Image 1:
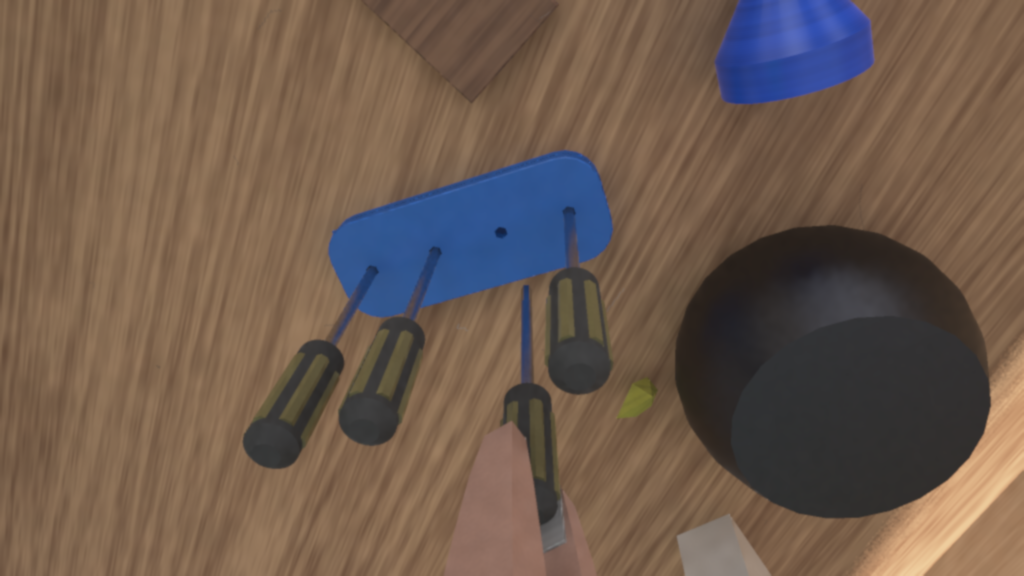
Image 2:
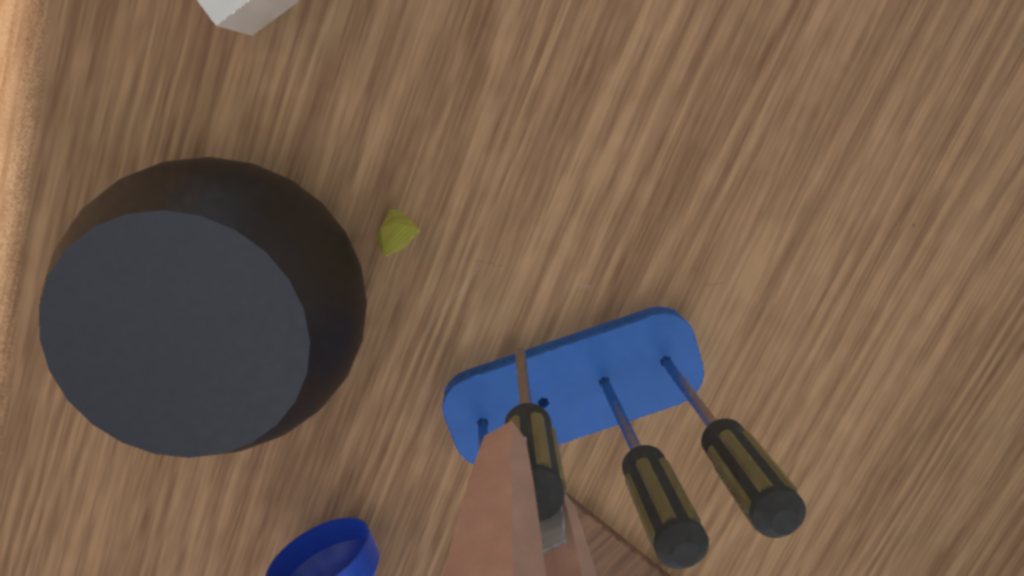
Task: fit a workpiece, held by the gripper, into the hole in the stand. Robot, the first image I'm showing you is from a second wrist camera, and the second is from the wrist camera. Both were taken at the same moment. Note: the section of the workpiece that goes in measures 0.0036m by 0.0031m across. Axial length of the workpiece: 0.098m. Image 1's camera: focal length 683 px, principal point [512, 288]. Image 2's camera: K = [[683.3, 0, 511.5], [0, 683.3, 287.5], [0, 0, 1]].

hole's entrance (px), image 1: [501, 232]
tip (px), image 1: [526, 288]
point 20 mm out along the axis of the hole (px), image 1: [496, 257]
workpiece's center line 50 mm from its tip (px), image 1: [527, 377]
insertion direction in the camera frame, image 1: [0.05, -0.43, 0.90]
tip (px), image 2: [520, 351]
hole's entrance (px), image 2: [543, 402]
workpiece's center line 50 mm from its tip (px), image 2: [526, 408]
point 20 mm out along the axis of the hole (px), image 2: [549, 429]
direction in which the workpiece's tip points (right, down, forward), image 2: [-0.02, -0.22, 0.97]
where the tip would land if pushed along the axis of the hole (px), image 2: [520, 351]
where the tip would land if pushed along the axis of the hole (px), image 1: [526, 288]
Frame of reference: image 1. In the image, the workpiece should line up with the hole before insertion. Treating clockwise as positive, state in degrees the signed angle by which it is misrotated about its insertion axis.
-14°
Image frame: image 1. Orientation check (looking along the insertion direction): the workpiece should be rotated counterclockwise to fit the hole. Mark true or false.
False
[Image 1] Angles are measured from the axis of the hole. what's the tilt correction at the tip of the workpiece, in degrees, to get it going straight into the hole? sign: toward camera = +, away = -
-3°
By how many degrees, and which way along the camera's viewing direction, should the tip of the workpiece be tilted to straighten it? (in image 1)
3° away from the camera
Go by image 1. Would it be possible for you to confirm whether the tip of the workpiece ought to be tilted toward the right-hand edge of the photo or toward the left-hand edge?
It ought to be tilted toward the right-hand edge.
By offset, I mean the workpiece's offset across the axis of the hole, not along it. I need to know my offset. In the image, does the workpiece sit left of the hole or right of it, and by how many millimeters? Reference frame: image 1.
Right of it, 10.5 mm
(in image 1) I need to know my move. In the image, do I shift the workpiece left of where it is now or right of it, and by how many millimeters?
Left of it, 10.5 mm
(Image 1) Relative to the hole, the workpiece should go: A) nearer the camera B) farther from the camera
A
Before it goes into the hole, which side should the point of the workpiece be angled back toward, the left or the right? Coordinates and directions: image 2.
It should be angled back toward the left.
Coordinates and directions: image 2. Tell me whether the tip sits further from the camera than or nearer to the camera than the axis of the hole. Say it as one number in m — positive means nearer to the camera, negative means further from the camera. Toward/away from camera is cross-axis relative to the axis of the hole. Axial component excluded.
+0.0210
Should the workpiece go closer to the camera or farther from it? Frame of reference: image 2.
Farther
